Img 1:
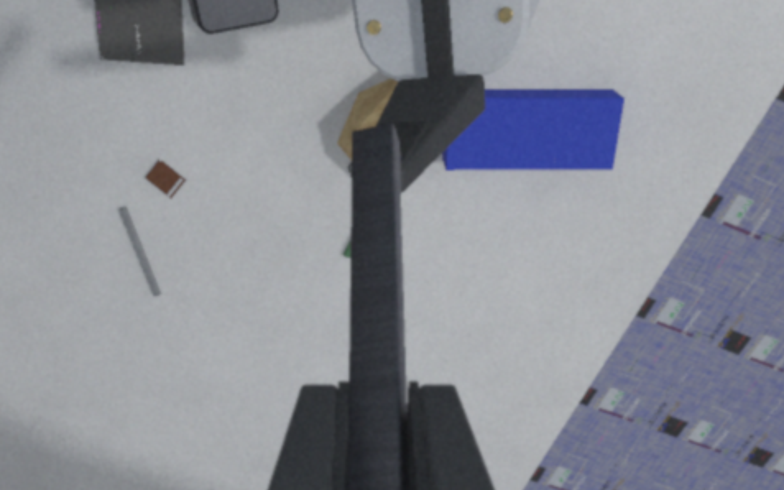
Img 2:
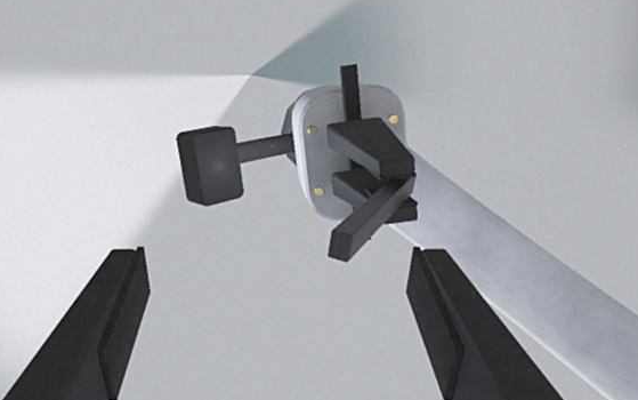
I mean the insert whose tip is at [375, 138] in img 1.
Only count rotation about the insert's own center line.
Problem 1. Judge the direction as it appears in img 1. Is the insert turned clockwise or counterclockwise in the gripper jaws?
counterclockwise
